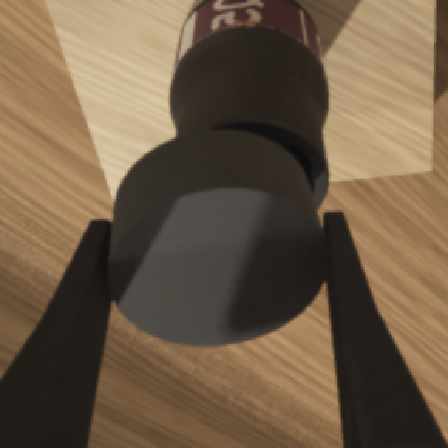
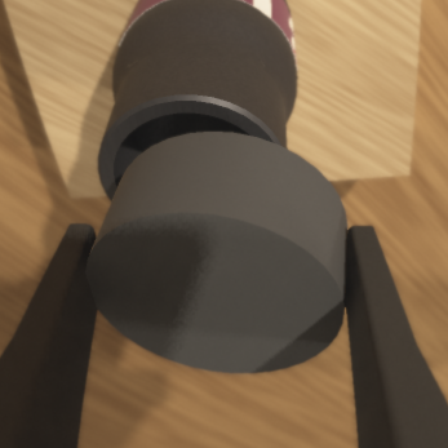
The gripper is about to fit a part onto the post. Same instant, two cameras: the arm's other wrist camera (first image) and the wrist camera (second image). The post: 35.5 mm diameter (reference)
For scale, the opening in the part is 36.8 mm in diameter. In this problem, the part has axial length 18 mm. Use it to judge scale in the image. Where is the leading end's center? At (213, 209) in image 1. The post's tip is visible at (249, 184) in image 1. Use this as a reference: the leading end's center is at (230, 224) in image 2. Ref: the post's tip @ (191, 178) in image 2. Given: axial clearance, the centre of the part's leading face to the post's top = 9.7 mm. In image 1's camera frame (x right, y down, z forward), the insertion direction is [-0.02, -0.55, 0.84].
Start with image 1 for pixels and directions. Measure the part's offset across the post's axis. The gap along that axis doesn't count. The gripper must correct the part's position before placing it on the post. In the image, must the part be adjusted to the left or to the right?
To the right
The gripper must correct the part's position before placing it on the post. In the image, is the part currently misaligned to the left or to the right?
To the left
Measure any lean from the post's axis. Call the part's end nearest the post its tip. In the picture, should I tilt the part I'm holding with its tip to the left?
No
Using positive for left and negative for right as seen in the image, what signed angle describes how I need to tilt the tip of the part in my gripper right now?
-7°
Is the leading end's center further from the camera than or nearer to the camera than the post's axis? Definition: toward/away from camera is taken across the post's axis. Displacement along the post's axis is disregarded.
nearer
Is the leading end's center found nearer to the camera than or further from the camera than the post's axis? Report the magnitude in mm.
1.5 mm nearer
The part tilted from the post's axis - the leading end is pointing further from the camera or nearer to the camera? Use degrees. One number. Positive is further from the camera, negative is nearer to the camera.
+2
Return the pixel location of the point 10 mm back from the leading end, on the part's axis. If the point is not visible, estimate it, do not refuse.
(217, 244)
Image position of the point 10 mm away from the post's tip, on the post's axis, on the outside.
(249, 216)
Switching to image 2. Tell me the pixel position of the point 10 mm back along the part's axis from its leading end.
(220, 268)
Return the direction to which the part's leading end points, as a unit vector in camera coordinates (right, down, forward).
[0.11, -0.65, 0.75]
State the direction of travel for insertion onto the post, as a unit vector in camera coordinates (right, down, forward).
[-0.01, -0.64, 0.77]
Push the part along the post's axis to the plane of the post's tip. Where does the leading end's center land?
(231, 187)
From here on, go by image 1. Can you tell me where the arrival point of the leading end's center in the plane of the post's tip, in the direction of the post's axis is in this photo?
(215, 178)
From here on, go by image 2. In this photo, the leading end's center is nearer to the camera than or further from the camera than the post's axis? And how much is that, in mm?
1.2 mm further
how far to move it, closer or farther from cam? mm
closer, 1.2 mm
